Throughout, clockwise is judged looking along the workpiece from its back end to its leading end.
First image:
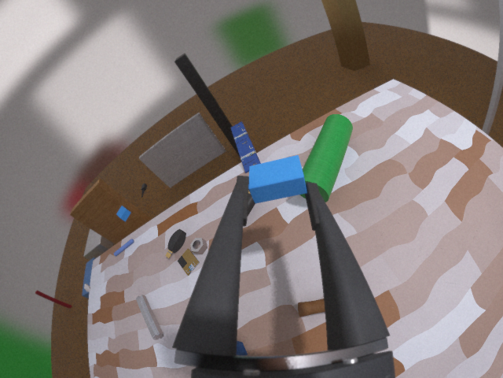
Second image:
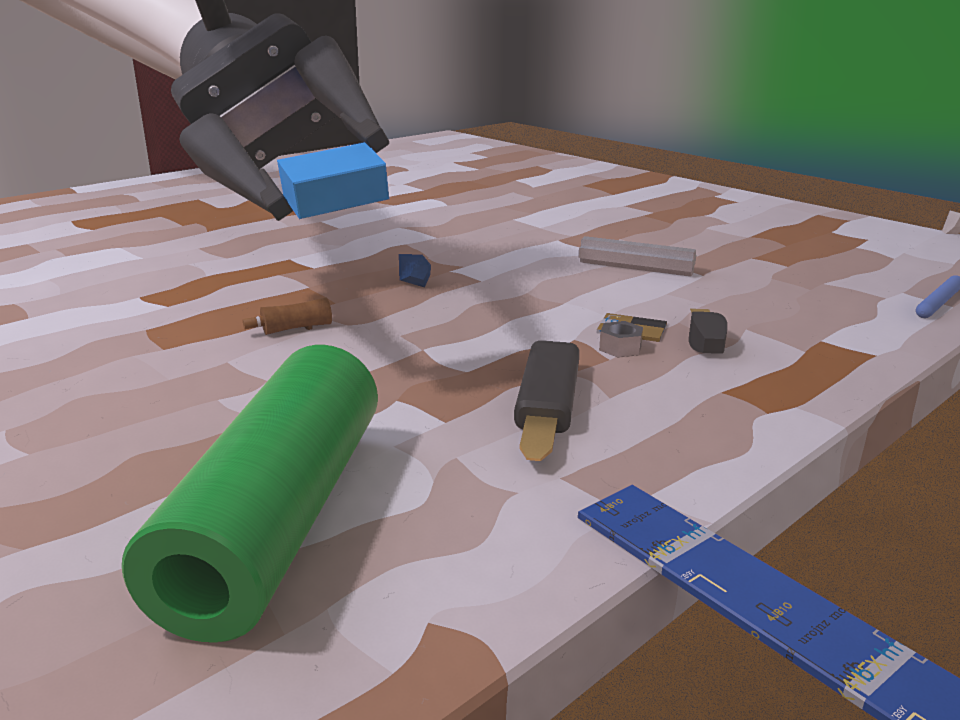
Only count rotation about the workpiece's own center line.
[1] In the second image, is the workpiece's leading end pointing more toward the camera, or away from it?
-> toward
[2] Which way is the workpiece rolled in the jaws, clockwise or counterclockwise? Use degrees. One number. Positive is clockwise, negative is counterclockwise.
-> -24
